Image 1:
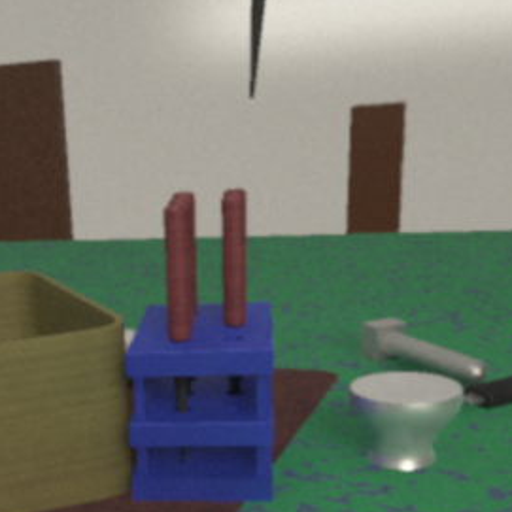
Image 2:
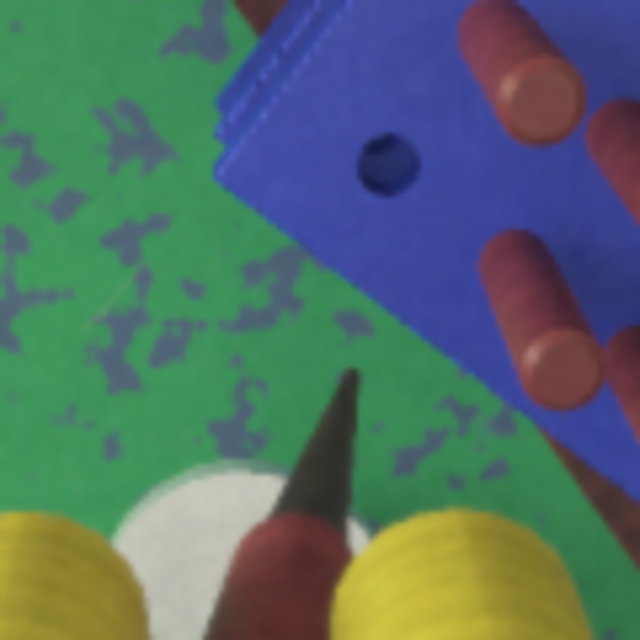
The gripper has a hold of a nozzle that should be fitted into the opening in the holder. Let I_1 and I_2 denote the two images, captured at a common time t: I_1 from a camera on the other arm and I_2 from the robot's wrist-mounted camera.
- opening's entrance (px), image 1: (233, 338)
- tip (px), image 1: (251, 98)
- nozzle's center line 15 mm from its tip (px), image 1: (255, 40)
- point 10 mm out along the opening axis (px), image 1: (233, 307)
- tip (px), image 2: (352, 374)
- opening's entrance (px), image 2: (388, 165)
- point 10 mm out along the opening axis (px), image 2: (394, 185)
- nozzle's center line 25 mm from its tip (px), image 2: (323, 475)
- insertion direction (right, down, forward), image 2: [0.05, -0.38, 0.92]
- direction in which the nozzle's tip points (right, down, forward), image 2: [0.18, -0.38, 0.91]
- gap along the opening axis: 71.5 mm
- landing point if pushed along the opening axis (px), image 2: (322, 185)
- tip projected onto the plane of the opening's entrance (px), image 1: (252, 341)

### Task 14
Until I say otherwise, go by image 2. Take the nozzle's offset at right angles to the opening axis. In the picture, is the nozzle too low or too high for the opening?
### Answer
It's too low in the picture.

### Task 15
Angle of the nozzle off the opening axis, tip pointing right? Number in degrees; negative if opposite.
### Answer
7.1

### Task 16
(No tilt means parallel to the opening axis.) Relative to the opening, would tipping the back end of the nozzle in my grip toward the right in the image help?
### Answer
Yes

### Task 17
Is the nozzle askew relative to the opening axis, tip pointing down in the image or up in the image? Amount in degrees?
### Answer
0.1° down

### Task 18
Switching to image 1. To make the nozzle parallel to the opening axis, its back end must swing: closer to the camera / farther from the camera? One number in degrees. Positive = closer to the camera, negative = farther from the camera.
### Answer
-5.8

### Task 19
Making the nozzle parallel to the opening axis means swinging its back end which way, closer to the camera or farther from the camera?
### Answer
farther
